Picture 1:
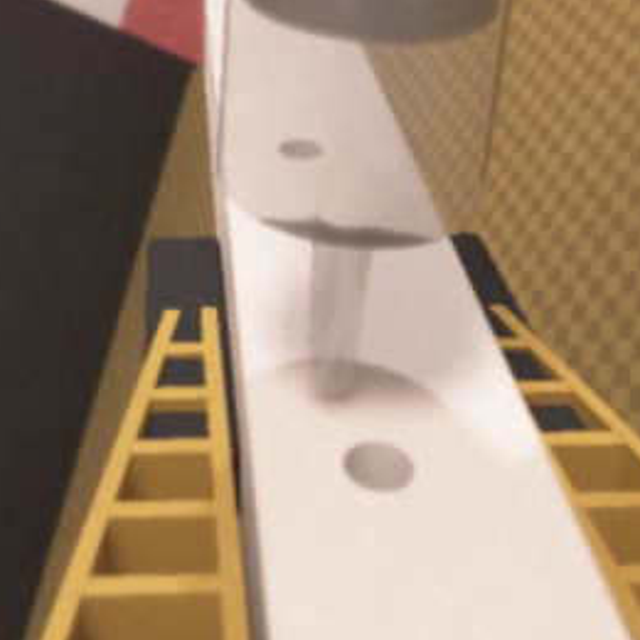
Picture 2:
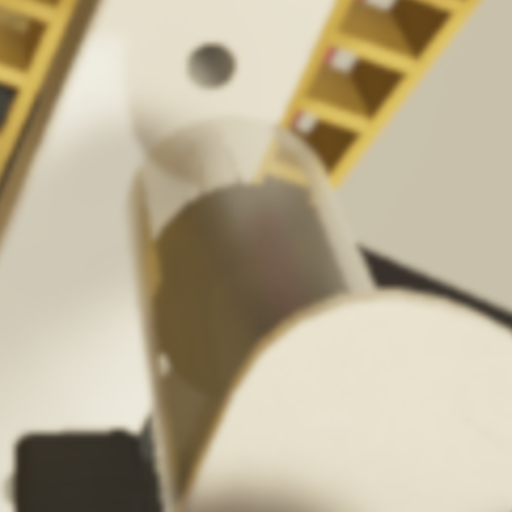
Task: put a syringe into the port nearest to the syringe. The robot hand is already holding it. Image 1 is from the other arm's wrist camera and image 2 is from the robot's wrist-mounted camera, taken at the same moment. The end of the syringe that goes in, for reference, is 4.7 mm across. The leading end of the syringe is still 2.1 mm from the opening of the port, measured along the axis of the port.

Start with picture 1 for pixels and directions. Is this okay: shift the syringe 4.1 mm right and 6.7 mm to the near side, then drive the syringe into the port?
Not yet. Tilt the syringe's back end 2 degrees left, pivoting on its tip. Then make that move, and slide it straight in.

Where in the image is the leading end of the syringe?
x=329, y=378

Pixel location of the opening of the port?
x=378, y=466

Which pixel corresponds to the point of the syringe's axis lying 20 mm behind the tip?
x=351, y=153

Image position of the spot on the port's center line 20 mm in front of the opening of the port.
x=394, y=226

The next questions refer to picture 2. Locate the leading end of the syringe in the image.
x=209, y=146

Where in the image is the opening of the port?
x=211, y=66

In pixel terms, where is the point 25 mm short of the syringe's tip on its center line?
x=237, y=244

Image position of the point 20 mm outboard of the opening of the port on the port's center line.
x=237, y=142

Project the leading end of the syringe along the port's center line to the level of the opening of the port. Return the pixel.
x=207, y=138

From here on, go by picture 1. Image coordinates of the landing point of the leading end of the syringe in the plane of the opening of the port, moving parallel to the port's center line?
x=328, y=400
